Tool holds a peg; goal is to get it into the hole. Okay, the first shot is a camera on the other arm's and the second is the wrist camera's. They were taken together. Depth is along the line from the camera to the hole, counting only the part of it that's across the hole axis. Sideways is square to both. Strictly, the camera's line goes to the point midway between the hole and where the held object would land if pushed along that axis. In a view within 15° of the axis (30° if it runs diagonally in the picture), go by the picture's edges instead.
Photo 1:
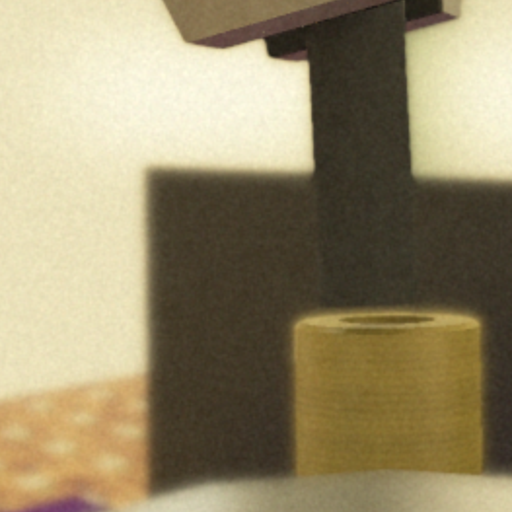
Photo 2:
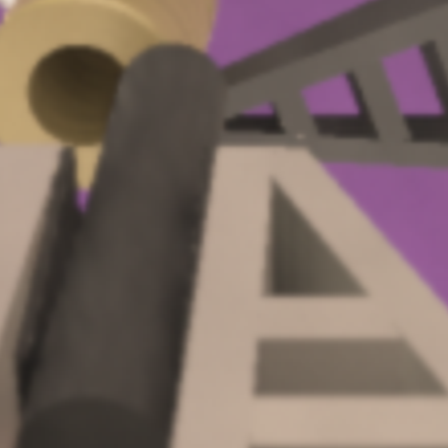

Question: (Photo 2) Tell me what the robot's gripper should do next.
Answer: Swing the peg's rear end 2 degrees left, pivoting on its tip. Shift the peg 5.5 mm left and 3.4 mm farther from the camera. Then push it straight in.

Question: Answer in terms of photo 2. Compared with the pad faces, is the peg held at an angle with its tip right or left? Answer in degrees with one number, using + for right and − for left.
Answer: 0
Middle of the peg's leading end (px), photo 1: [369, 300]
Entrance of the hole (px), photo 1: [387, 319]
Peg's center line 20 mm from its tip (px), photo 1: [354, 15]
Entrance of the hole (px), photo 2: [81, 95]
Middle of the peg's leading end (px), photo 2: [173, 92]
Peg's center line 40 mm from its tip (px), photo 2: [101, 420]
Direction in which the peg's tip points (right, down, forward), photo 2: [-0.02, -0.41, 0.91]
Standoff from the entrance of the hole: 1.9 mm
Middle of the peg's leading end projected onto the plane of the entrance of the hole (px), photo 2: [177, 82]
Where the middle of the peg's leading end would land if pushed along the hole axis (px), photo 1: [369, 328]

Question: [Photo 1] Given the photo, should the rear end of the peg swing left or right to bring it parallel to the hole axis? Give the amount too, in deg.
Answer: Right, 2 degrees
